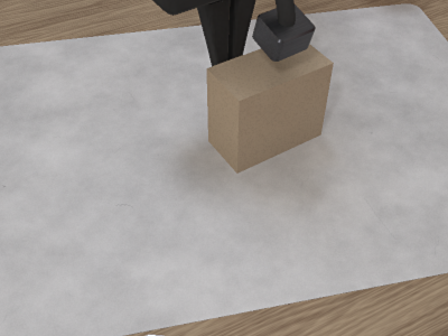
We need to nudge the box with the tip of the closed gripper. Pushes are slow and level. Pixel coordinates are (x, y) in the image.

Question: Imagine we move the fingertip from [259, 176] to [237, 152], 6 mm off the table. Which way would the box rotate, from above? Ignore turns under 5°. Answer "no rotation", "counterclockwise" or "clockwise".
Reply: clockwise
